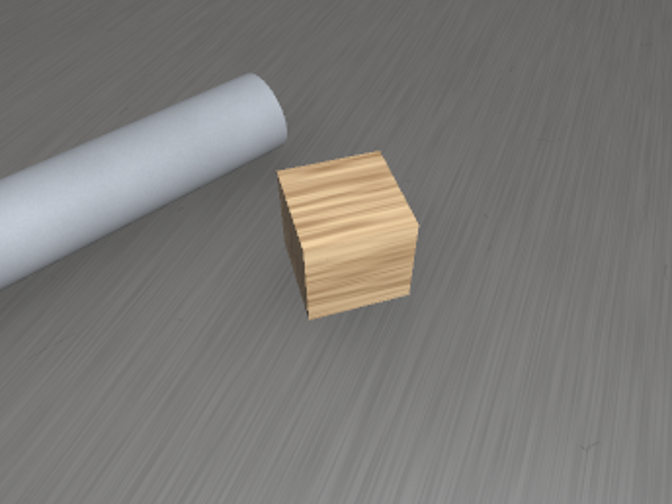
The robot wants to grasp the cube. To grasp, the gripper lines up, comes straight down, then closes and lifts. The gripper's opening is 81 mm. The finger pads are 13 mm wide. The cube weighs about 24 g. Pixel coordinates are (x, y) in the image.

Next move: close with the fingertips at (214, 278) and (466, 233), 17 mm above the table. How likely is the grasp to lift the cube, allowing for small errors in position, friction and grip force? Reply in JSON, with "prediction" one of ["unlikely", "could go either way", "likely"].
{"prediction": "likely"}
